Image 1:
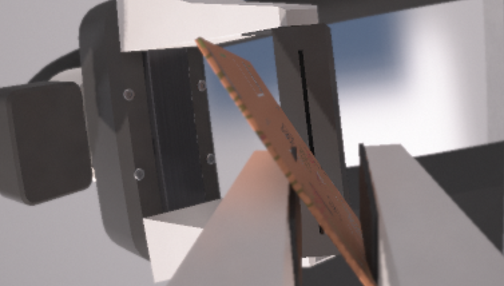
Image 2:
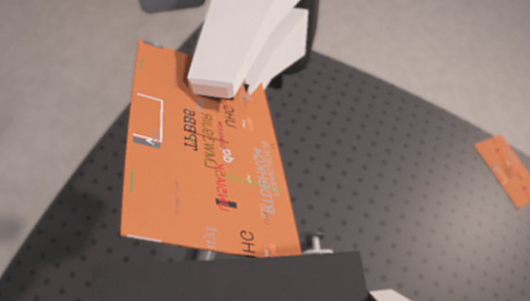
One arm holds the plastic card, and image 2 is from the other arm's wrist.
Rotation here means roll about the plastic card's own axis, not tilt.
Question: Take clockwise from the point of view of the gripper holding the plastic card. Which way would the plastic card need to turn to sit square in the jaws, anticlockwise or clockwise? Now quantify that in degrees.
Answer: Clockwise, 31°
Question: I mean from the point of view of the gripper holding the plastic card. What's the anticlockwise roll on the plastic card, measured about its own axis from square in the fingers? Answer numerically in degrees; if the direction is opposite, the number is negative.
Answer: +31
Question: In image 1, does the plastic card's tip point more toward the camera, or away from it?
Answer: Away
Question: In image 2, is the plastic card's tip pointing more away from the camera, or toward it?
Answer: Toward
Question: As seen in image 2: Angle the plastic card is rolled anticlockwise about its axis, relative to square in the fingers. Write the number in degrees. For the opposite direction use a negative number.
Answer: -31
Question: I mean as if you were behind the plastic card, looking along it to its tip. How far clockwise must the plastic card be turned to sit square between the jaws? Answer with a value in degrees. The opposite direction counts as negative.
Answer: +31
